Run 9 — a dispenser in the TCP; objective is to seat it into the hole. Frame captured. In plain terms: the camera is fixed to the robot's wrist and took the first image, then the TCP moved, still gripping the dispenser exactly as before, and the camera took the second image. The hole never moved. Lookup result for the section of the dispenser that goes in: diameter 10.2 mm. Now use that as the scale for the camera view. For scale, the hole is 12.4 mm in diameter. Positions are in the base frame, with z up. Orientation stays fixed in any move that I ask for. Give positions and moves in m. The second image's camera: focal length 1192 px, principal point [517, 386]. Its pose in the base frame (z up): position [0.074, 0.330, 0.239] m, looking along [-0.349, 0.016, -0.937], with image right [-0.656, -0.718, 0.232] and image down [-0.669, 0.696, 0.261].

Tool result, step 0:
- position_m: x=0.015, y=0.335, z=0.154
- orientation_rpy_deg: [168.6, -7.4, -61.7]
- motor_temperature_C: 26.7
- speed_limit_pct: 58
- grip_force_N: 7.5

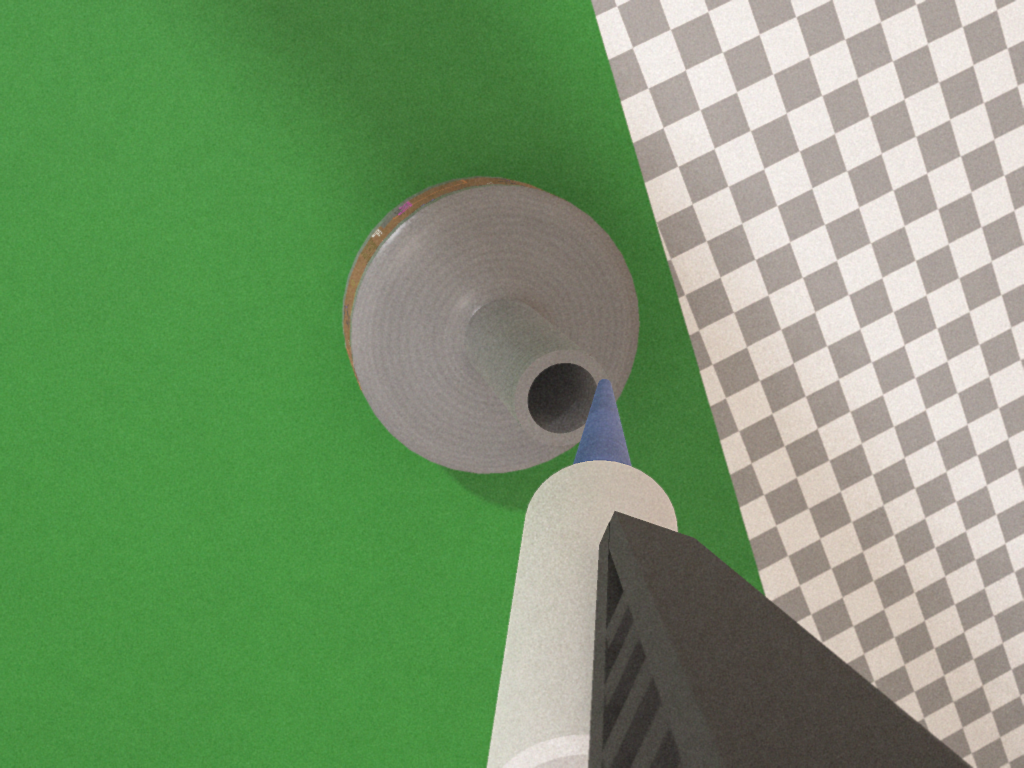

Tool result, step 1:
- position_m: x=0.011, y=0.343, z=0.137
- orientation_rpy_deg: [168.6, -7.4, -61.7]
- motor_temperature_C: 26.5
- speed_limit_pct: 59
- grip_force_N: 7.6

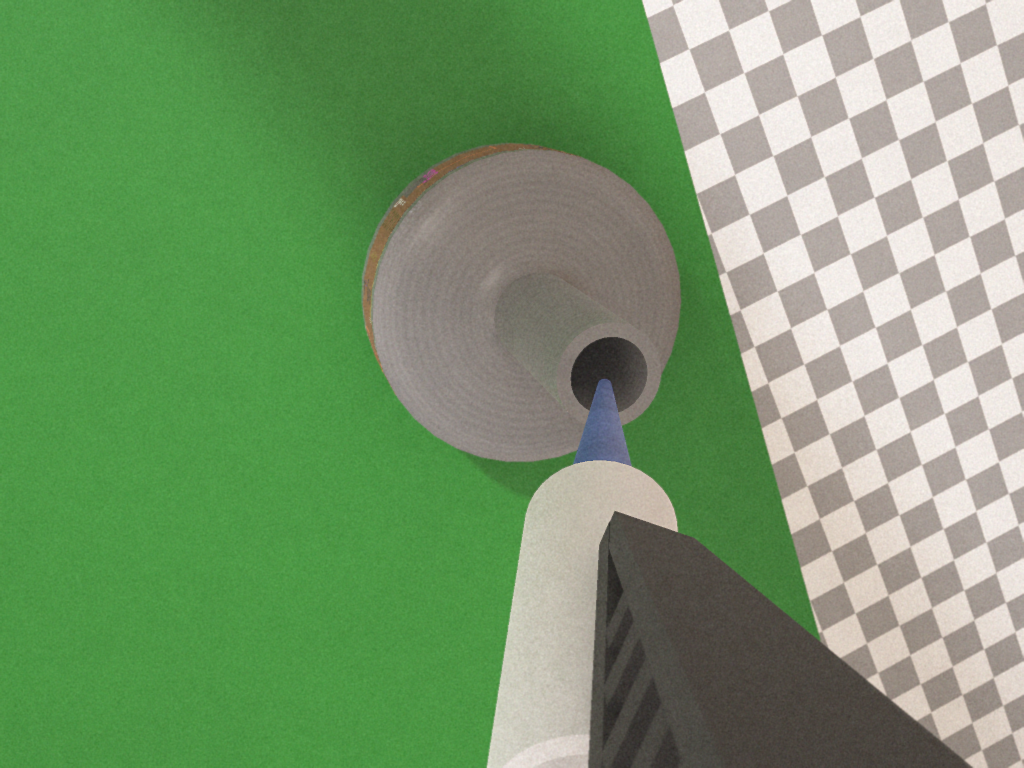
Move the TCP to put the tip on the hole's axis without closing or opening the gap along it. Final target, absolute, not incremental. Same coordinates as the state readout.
x=0.009, y=0.341, z=0.137

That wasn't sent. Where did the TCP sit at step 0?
x=0.015, y=0.335, z=0.154

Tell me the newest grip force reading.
7.6 N
